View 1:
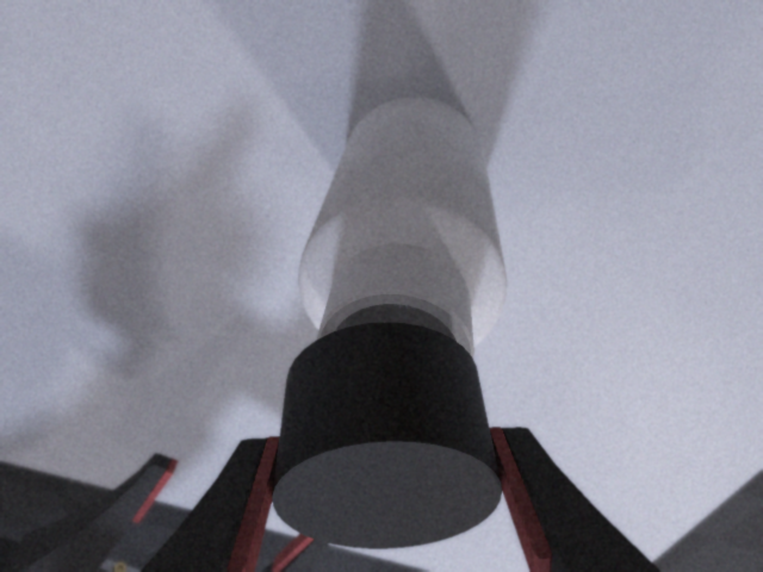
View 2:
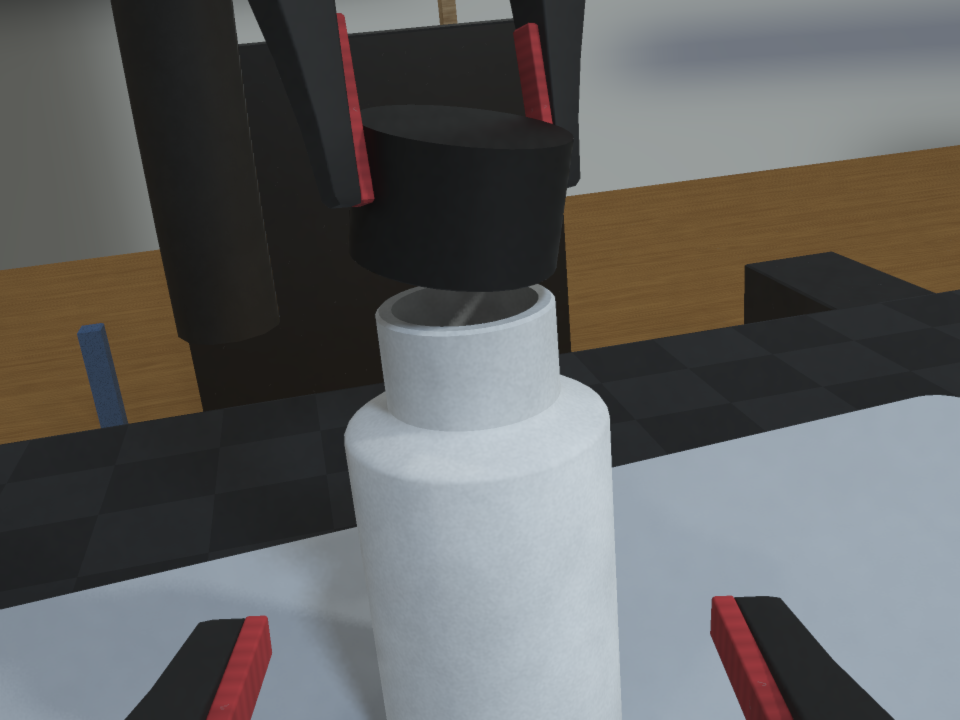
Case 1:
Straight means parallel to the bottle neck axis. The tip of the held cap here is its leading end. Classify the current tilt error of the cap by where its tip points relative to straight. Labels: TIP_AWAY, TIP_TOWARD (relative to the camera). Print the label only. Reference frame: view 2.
TIP_AWAY
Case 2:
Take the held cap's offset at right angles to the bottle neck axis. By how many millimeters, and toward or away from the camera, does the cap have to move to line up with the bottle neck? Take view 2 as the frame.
0.8 mm away from the camera.
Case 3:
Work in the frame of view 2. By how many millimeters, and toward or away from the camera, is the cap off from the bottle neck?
0.8 mm toward the camera.
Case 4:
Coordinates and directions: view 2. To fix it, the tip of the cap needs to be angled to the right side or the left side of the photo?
It needs to be angled to the right side.
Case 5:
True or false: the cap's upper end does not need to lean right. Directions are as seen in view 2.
true
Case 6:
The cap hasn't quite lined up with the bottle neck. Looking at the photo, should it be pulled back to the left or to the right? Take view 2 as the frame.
It should be pulled back to the right.
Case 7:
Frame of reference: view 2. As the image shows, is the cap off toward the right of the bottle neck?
No
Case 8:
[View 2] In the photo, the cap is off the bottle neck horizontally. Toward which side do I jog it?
The right side
